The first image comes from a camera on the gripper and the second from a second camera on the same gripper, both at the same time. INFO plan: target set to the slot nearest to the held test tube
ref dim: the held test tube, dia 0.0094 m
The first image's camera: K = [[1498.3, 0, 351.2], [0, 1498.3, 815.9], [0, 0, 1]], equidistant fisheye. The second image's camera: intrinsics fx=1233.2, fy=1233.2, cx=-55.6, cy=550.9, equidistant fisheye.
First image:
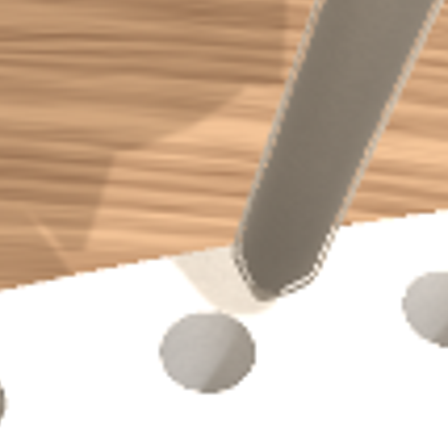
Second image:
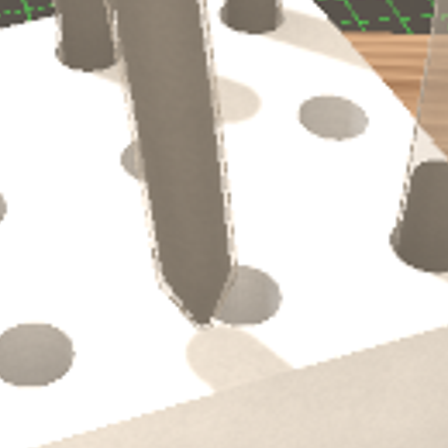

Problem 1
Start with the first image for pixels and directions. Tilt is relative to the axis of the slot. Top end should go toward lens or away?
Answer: away

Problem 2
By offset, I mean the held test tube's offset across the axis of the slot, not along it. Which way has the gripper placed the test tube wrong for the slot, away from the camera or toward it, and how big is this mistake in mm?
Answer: Away from the camera, 6.6 mm.

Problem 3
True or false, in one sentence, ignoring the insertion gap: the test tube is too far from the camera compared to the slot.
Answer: True, it is too far from the camera.

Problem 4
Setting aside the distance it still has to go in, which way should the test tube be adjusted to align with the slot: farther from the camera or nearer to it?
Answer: Nearer

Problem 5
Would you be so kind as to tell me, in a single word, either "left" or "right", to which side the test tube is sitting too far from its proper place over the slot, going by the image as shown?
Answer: right

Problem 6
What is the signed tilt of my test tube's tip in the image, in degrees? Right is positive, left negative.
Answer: -7°
